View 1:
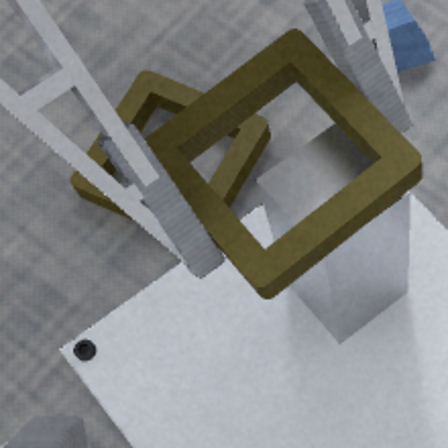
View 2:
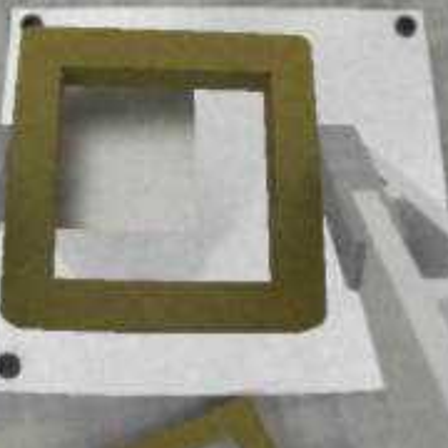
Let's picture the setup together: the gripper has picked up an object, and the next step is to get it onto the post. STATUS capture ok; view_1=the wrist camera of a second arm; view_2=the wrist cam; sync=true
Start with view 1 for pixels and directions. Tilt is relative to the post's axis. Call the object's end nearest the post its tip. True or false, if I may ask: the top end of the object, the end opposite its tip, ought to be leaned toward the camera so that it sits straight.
False
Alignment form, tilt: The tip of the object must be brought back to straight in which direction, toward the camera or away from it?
The tip must be brought back 2° toward the camera.
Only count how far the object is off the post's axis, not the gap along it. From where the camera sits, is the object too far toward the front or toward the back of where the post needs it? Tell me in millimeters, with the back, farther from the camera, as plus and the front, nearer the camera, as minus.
+2.3 mm
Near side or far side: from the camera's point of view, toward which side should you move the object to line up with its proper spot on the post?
Near side
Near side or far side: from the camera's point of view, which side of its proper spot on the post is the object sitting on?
Far side
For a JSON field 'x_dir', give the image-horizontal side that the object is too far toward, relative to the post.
left
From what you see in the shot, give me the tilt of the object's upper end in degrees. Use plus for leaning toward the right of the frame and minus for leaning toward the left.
-4°
